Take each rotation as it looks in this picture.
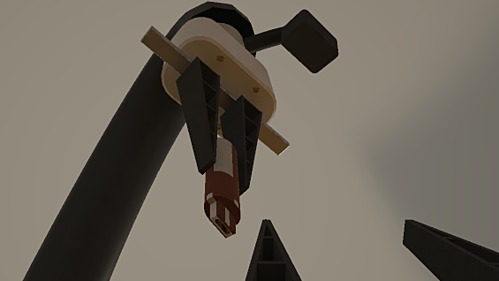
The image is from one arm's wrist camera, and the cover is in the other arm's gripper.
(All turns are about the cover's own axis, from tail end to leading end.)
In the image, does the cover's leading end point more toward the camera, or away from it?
toward

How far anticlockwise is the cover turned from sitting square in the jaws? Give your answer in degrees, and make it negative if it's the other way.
-14

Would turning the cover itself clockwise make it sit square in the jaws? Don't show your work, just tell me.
no
